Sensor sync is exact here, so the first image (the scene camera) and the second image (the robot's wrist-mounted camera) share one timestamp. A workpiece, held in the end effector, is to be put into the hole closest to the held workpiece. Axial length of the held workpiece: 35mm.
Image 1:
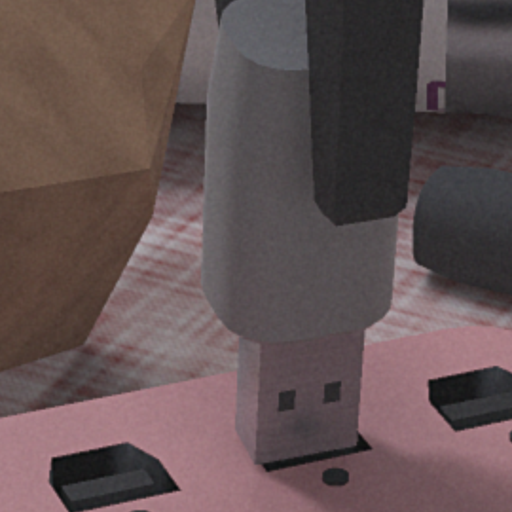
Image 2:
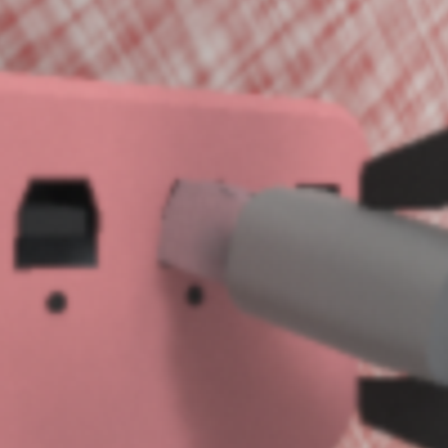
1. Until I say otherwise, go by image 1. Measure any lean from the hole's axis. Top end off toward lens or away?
toward

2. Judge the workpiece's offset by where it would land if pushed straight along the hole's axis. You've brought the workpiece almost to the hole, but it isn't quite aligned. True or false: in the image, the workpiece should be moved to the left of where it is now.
False

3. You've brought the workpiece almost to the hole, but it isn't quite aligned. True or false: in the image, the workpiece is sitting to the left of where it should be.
True

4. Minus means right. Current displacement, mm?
0.8 mm

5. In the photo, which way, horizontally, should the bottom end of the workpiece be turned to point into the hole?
Right
